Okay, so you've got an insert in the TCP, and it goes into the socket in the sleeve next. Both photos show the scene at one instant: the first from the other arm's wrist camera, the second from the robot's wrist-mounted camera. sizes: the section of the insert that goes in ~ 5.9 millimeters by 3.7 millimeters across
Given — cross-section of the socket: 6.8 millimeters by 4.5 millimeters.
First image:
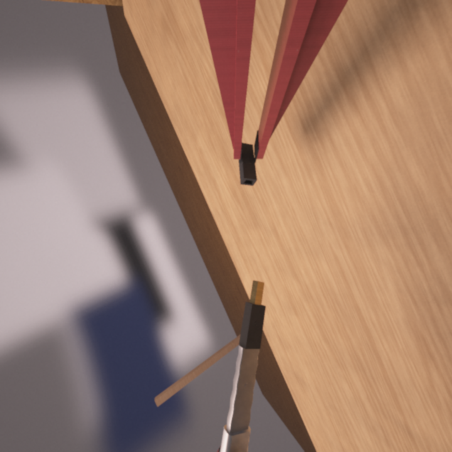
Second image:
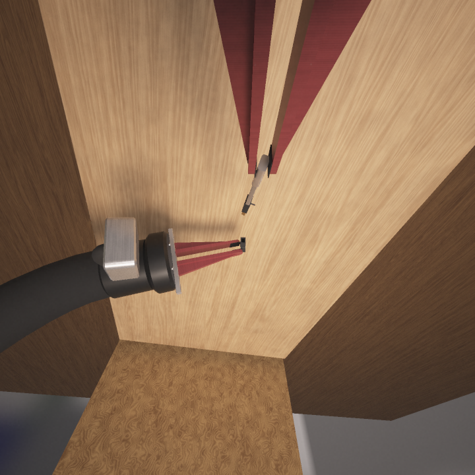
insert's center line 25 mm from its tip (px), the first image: (251, 330)
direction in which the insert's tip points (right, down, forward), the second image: [-0.12, 0.25, 0.96]
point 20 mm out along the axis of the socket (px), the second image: (243, 233)

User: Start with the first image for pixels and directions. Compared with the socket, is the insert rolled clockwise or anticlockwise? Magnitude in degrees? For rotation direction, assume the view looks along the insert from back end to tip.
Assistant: Hard to tell from this view: probably between 51.0 degrees clockwise and 7.0 degrees clockwise. I'd look again from closer, or from another side.
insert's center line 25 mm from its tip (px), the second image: (247, 203)
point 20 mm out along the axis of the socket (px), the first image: (251, 208)
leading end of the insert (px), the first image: (259, 281)
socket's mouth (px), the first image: (248, 182)

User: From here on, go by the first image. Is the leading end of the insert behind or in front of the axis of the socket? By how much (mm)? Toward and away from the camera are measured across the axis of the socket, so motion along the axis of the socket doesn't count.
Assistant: 0 mm
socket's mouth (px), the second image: (243, 240)
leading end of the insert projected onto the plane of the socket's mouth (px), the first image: (249, 182)
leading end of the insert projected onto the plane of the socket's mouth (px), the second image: (242, 240)
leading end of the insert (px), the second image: (243, 212)

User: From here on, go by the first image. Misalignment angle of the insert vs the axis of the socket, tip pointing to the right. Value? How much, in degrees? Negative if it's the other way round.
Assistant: 14.5

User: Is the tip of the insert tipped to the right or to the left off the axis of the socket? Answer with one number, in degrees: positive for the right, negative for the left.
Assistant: 14.5
